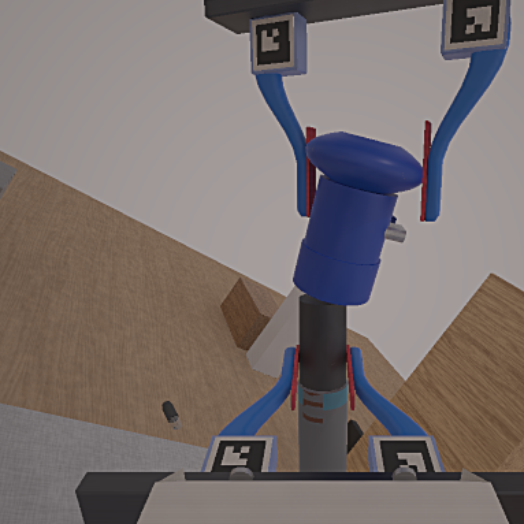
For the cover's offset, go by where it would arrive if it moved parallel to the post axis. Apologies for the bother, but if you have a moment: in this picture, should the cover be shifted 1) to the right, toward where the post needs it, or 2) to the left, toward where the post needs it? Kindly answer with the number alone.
2

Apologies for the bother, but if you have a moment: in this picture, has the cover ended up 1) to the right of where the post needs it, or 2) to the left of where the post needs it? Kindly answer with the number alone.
1

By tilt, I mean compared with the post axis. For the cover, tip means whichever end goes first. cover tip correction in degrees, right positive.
14

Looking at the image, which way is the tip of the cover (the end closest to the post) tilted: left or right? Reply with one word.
left

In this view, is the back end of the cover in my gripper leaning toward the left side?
No

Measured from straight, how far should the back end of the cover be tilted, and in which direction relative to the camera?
6°, away from the camera
